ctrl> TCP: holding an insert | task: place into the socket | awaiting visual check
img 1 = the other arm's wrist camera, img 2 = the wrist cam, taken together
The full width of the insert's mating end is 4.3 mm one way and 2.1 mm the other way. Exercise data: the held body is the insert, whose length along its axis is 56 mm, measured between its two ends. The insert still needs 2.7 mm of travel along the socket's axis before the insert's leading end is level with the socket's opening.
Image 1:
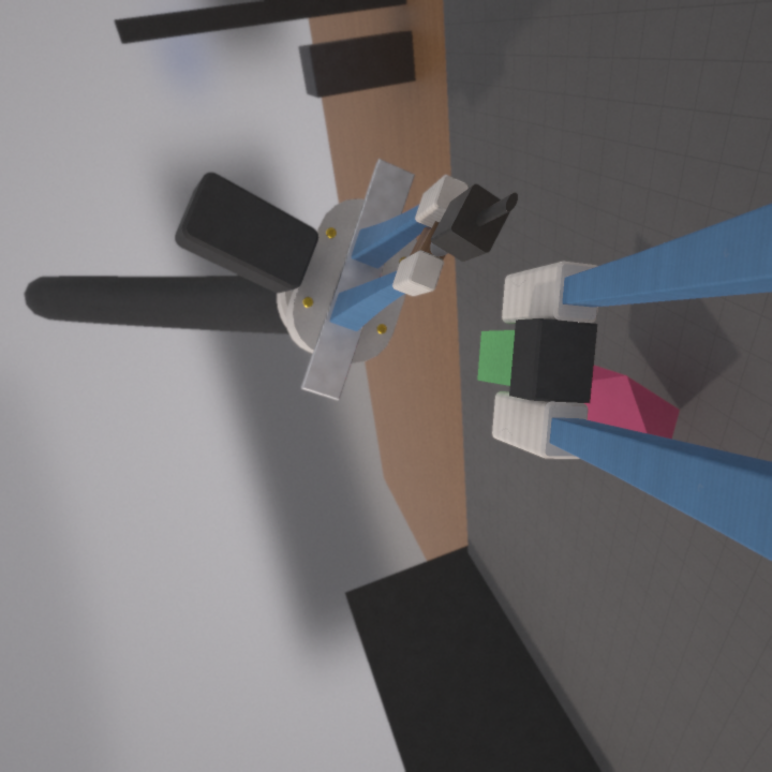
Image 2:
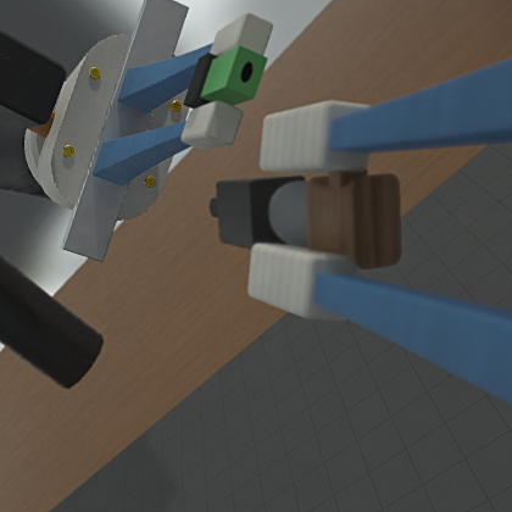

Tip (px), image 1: (511, 201)
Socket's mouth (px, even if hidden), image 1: (496, 357)
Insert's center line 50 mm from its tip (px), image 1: (432, 245)
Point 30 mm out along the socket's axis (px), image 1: (443, 353)
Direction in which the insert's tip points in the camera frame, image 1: [0.23, 0.08, -0.97]
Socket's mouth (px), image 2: (246, 72)
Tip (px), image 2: (213, 207)
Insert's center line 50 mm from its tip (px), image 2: (350, 219)
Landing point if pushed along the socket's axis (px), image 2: (209, 207)
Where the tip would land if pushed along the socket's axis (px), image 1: (518, 198)
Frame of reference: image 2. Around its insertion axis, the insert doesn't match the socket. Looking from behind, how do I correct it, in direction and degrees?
Clockwise by 24°
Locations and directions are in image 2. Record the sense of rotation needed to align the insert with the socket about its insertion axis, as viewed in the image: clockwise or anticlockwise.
clockwise
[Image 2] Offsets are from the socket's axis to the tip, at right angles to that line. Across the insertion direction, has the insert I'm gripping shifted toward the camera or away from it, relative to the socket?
It has shifted toward the camera.
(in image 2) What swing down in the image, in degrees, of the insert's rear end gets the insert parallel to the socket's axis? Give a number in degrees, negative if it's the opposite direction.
-1
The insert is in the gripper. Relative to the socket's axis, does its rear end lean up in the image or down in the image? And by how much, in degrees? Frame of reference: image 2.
Down, 1 degree
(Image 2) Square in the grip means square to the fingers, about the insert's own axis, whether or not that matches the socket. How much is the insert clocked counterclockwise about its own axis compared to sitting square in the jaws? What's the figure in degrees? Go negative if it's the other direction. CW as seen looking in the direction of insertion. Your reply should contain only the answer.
9
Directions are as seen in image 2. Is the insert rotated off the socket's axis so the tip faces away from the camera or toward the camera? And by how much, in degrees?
Toward, 1 degree
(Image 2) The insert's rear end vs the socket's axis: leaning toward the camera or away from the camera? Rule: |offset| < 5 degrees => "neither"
neither
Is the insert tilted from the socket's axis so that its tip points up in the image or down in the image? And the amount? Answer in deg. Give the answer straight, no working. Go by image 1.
0 degrees
